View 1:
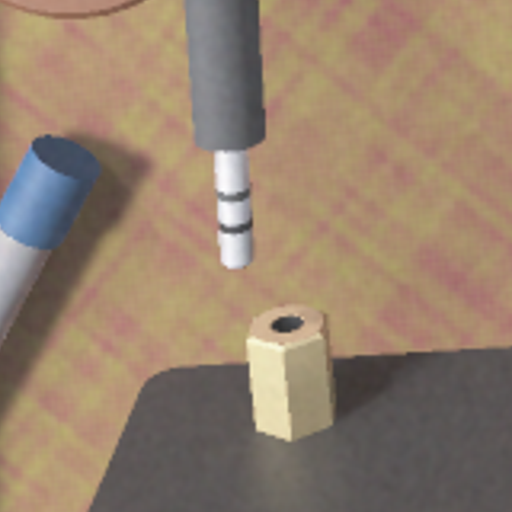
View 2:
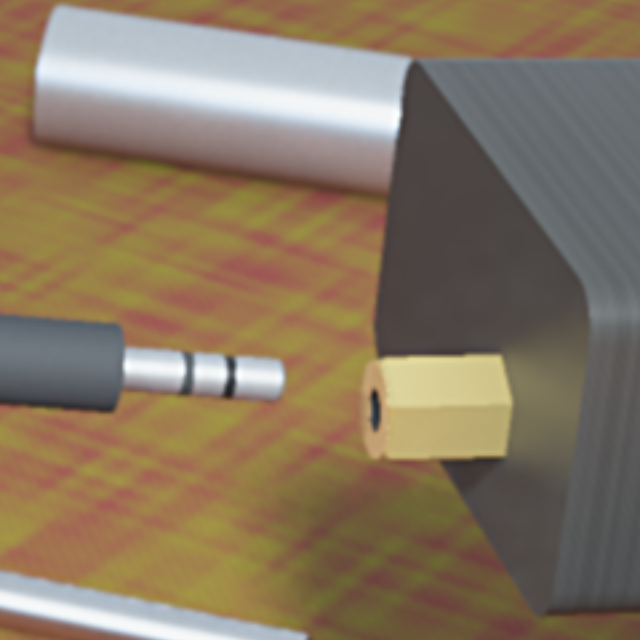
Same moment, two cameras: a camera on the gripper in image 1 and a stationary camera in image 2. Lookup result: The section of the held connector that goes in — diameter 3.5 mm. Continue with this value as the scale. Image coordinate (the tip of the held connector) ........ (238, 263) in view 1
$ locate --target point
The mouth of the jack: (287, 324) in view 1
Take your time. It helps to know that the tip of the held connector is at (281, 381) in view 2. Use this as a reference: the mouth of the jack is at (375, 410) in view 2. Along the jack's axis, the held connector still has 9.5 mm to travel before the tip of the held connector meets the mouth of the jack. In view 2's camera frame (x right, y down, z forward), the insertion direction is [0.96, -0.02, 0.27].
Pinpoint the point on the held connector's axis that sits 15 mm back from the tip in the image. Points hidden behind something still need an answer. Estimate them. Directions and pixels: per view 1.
(229, 127)
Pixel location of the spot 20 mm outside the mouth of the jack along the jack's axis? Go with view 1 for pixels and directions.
(268, 147)
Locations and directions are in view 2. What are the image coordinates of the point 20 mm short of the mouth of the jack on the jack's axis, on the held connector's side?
(142, 416)
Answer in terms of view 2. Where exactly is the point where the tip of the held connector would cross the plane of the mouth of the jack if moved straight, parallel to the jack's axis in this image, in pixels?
(393, 379)
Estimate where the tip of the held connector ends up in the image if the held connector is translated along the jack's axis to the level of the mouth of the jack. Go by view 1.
(247, 349)
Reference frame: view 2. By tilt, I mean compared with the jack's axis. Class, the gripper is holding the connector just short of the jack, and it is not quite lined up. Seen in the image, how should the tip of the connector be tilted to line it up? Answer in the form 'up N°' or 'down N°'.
up 6°
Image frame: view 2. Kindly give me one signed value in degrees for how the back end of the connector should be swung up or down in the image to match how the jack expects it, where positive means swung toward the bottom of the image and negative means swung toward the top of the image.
+6°
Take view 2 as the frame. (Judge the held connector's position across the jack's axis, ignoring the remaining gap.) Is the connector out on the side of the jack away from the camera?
No
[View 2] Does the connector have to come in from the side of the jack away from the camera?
No
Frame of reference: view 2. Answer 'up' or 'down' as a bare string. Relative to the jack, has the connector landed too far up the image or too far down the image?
up
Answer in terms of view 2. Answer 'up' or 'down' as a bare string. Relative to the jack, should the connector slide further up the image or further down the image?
down
